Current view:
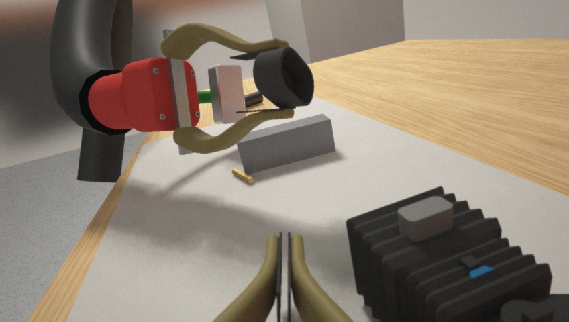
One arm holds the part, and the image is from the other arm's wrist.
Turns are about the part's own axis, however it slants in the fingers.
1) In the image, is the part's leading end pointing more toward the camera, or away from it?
Toward
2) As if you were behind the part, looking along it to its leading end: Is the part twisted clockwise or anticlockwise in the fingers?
Anticlockwise
